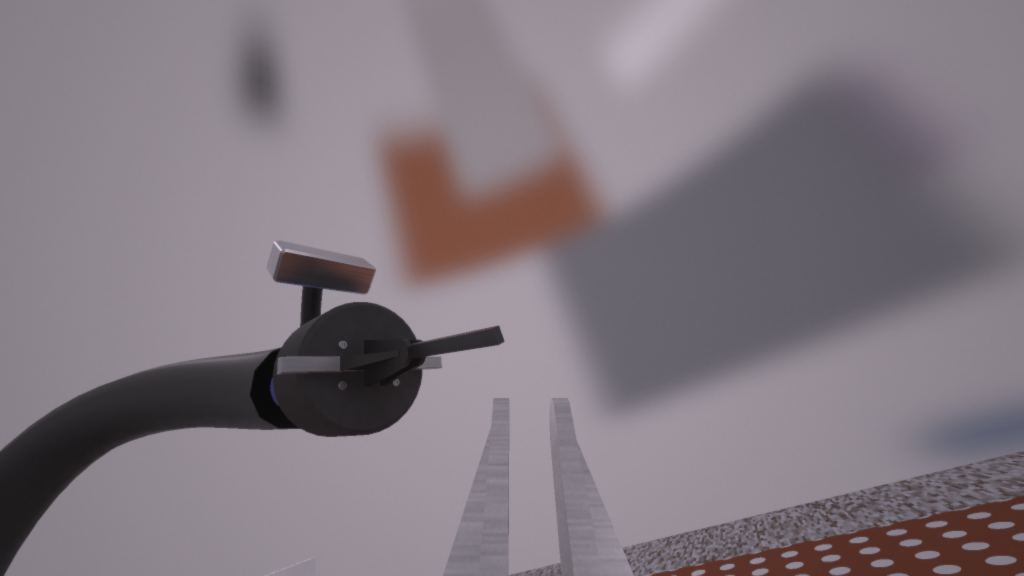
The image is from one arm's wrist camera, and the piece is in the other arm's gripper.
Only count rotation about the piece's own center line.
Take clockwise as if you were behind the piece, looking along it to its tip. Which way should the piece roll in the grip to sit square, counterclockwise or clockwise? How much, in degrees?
Counterclockwise, 22 deg
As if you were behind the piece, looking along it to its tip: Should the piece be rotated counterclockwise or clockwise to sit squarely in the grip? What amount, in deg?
Counterclockwise, 22 deg
